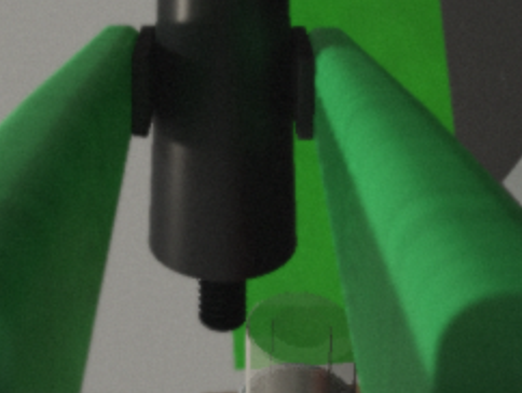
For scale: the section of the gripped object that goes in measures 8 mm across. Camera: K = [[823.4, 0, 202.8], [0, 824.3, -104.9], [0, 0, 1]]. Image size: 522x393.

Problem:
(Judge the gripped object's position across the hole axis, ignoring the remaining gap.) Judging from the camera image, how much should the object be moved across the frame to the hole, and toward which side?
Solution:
12.7 mm toward the right

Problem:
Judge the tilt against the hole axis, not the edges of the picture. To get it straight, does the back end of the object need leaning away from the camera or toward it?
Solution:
Toward the camera

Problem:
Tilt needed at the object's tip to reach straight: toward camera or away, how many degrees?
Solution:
Away, 3°
